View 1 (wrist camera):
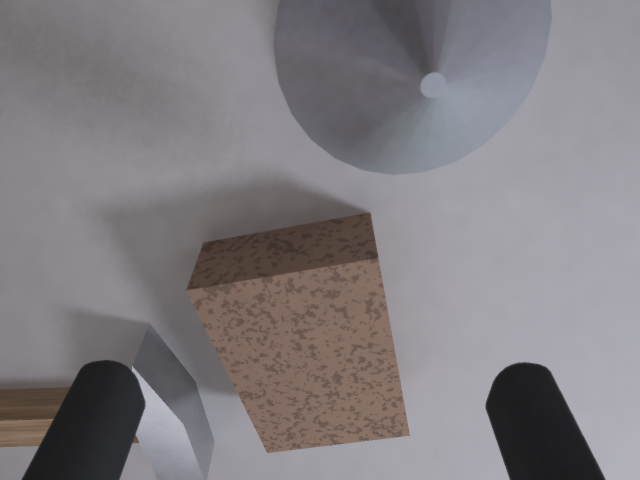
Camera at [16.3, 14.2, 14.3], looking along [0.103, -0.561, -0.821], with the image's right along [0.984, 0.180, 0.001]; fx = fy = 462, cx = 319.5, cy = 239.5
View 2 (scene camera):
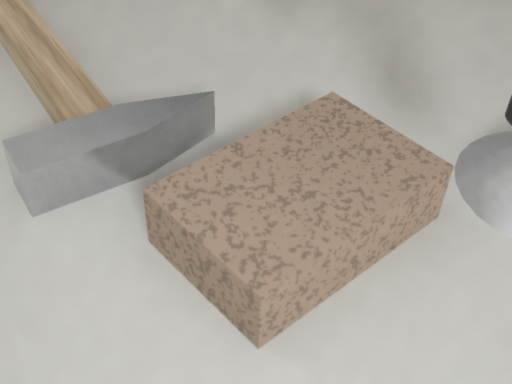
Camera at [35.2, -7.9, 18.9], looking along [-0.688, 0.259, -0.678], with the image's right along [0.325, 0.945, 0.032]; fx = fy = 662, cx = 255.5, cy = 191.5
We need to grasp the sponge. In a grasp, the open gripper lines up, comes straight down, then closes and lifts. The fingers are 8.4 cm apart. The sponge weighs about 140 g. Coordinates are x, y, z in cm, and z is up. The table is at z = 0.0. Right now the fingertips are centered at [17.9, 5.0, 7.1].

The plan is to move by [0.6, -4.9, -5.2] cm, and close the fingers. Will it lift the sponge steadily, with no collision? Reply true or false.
true

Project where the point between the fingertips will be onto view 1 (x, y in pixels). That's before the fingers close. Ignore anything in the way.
[310, 355]

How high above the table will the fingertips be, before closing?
1.8 cm
